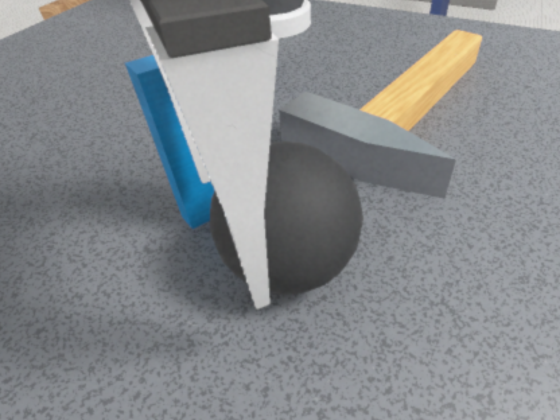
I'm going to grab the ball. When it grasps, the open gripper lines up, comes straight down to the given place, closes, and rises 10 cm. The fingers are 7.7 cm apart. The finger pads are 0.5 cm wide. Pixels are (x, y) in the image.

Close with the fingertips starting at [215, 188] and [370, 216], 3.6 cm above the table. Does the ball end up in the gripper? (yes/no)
yes
